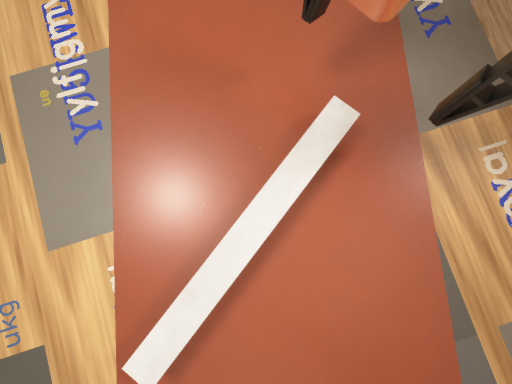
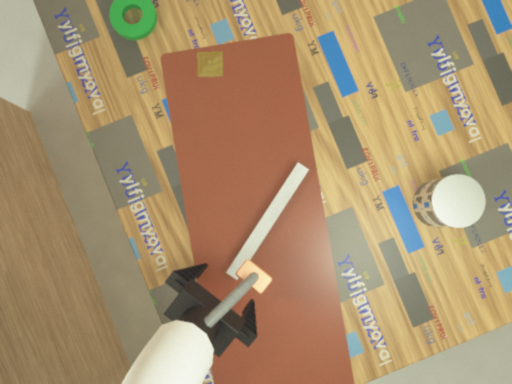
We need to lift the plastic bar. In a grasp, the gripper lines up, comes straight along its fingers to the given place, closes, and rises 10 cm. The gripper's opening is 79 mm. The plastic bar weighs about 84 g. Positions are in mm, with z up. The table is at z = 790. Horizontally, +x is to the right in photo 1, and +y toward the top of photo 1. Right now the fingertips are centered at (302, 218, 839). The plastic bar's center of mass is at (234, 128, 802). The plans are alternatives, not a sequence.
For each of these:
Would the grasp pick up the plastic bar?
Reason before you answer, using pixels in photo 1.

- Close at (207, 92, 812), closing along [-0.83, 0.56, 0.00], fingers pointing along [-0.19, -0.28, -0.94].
Open fingertips: (145, 257) and (258, 338)
Their height above the table: 22 mm
Way in: clear.
The fingers overlap it by 4 mm from their tips.
Width at the pads: 19 mm
Once gripped, the pads press on it about 5° from head-on.
Weight: about 84 g
Center of mass: (248, 233)
The pads can hold that.
Answer: Yes.

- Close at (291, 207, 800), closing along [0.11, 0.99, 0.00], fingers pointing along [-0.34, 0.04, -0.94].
Open fingertips: (330, 171) and (339, 58)
Their height above the table: 10 mm
Way in: clear.
The fingers overlap it by 17 mm from their tips.
They meet a corner or a slope.
That's too steep for friction to hold.
Answer: No.

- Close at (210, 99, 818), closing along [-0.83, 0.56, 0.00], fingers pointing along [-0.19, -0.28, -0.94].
Open fingertips: (147, 245) and (263, 328)
Their height above the table: 28 mm
Way in: clear.
Between the pads: nothing. They close 2 mm short of it.
Answer: No.

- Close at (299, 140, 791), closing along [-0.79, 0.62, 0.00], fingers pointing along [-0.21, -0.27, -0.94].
Open fingertips: (299, 178) and (396, 252)
Their height above the table: 1 mm
Way in: a finger hits the plastic bar at (317, 150).
Answer: No.
